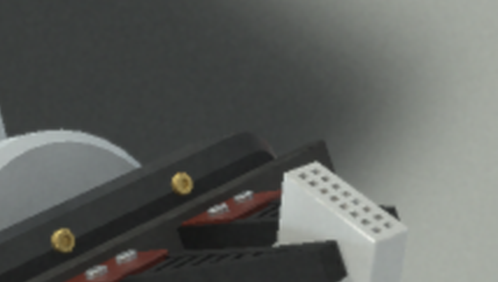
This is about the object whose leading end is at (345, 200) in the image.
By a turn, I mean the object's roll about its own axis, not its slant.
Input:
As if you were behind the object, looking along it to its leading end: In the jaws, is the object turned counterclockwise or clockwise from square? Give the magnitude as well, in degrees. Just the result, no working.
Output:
9° counterclockwise
